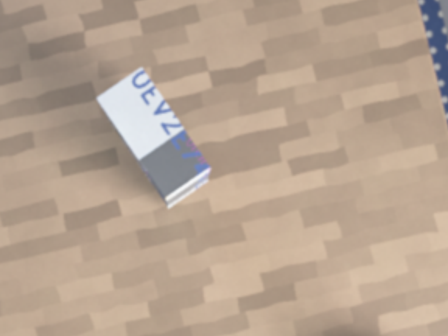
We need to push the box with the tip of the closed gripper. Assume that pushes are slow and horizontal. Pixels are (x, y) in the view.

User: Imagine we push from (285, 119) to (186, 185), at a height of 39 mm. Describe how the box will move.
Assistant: It slides, and turns clockwise by about 30° (seen from above).
